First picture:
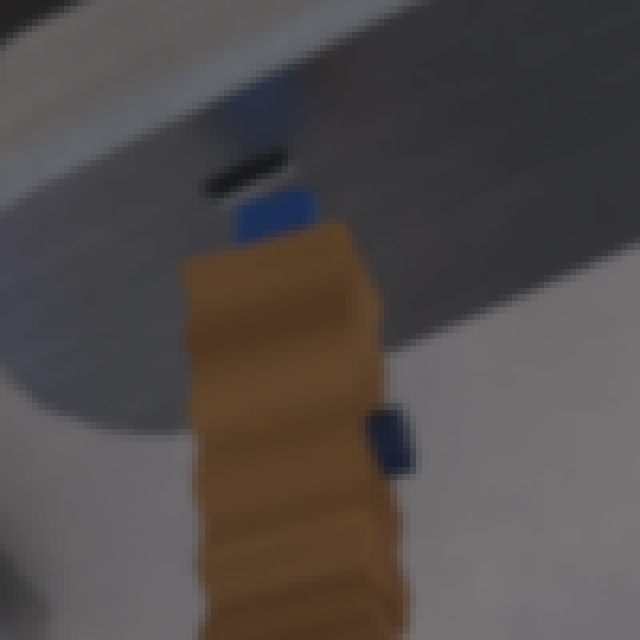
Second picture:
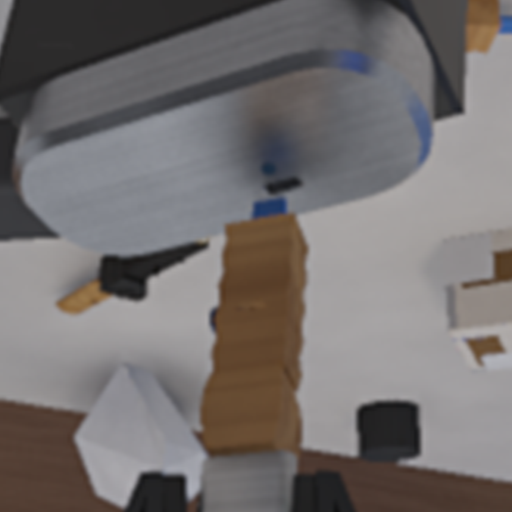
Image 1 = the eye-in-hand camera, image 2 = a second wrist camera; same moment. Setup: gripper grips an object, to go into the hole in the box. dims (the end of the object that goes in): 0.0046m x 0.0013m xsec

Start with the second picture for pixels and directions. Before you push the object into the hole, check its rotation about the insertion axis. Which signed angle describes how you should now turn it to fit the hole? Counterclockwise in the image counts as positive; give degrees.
+10°
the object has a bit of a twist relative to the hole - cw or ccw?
cw
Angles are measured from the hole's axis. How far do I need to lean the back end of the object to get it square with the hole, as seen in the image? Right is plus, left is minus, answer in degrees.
-2°
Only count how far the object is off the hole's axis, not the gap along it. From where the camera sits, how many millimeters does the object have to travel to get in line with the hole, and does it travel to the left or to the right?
1 mm, to the right
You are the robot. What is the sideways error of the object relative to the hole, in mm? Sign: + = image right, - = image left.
-1 mm
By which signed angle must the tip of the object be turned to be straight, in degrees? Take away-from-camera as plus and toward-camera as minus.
-3°
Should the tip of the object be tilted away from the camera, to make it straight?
No
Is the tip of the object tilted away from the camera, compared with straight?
Yes
